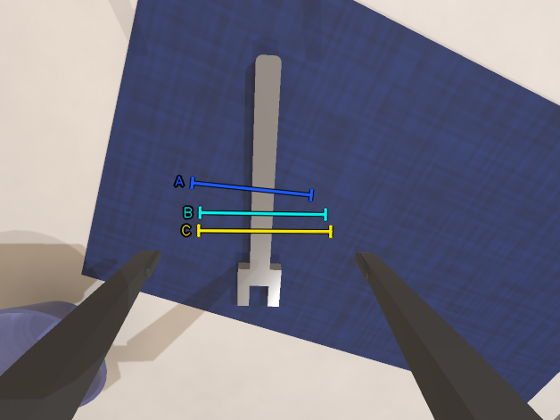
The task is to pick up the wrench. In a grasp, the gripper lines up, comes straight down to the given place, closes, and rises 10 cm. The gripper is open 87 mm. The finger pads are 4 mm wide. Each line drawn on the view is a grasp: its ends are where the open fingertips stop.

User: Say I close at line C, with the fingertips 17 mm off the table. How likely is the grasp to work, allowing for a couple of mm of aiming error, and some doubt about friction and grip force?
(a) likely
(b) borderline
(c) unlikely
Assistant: c
